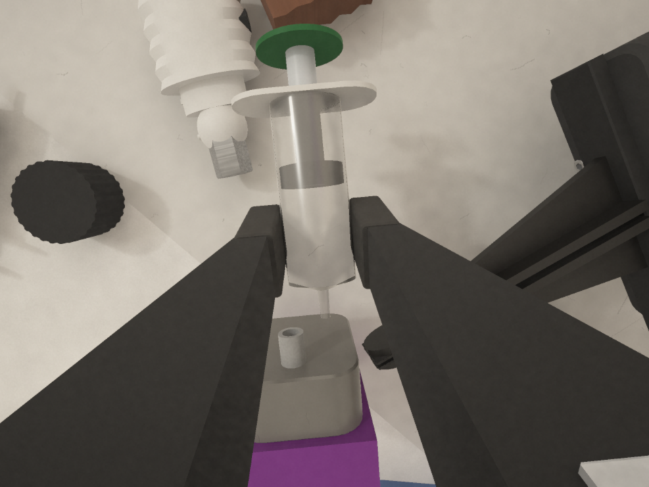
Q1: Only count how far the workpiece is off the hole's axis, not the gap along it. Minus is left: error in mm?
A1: 11 mm

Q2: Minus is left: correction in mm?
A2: -11 mm

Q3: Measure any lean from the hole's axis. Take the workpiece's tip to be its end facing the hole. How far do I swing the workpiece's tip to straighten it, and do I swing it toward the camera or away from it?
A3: 5.6°, away from the camera

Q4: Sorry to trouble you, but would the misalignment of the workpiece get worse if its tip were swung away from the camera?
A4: No
